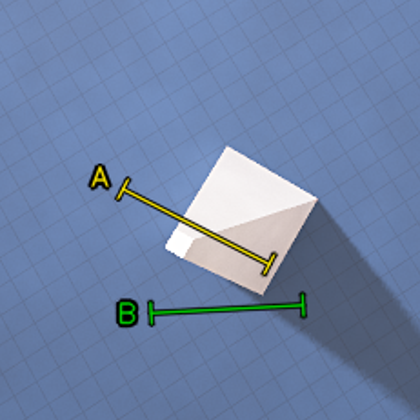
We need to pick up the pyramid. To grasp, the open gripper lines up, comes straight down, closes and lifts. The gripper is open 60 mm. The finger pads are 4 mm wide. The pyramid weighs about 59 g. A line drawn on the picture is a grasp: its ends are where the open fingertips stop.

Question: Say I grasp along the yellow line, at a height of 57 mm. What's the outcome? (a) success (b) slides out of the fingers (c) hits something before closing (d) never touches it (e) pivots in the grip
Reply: a
